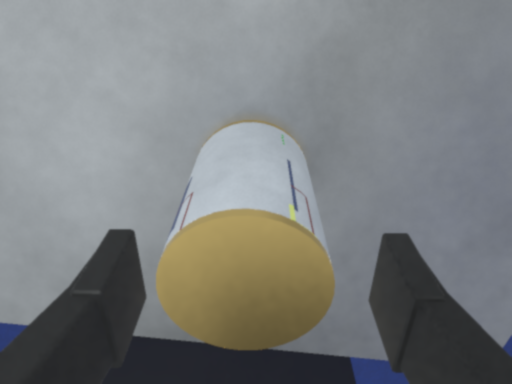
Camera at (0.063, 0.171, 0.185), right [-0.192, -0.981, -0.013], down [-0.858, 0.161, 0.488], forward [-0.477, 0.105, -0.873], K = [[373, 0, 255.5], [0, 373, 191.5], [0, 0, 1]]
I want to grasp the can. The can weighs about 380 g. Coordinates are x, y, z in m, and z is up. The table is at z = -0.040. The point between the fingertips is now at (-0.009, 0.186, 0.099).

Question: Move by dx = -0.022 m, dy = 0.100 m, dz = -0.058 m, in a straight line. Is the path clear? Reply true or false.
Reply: false

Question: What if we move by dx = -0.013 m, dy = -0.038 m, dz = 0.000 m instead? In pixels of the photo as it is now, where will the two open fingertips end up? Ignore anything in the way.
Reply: (275, 280) and (504, 283)

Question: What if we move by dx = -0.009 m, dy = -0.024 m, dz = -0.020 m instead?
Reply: (230, 237) and (429, 240)
